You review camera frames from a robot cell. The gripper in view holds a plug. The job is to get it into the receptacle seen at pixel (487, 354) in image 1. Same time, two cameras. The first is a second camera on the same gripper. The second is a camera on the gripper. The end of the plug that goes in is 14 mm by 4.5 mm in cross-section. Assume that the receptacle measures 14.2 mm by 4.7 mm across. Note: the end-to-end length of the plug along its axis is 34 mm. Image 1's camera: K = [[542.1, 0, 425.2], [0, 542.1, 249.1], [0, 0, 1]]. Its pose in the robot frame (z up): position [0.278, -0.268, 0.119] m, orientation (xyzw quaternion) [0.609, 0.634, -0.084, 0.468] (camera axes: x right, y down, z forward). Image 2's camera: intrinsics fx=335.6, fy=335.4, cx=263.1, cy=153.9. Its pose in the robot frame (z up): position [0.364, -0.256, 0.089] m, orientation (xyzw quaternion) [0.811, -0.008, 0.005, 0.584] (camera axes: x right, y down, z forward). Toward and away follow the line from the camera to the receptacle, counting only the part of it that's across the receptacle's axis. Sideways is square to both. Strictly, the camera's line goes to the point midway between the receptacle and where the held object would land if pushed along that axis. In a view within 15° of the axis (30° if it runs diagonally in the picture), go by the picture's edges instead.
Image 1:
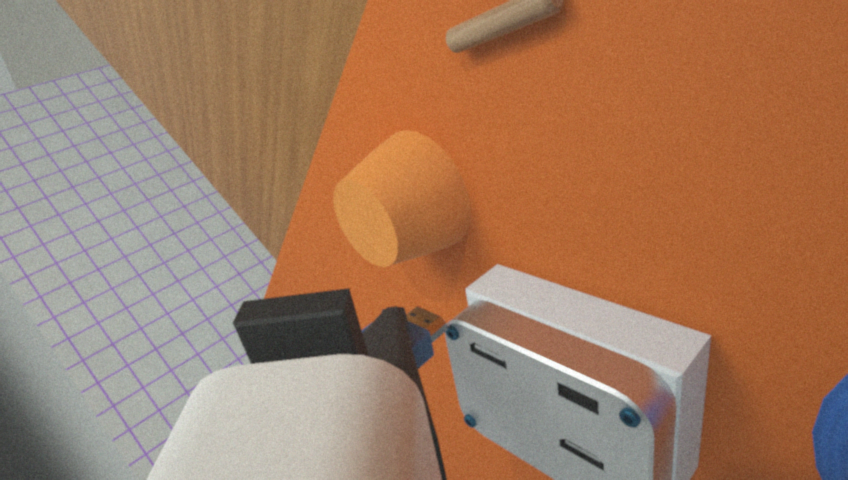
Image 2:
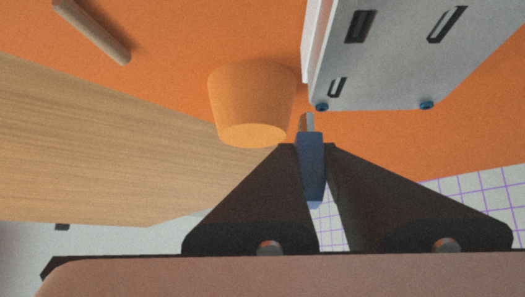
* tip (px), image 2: [304, 120]
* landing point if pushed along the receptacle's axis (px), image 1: [437, 310]
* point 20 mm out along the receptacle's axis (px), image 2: [341, 142]

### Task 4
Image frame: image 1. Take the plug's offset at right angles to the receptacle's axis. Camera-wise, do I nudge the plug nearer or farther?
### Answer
nearer

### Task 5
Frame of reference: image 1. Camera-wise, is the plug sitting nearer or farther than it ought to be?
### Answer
farther
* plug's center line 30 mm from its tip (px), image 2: [309, 194]
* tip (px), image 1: [430, 316]

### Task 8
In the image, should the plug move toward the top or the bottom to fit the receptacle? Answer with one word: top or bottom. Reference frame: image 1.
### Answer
bottom
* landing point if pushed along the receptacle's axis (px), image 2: [304, 112]
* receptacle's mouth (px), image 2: [335, 88]
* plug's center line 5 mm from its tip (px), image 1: [419, 324]
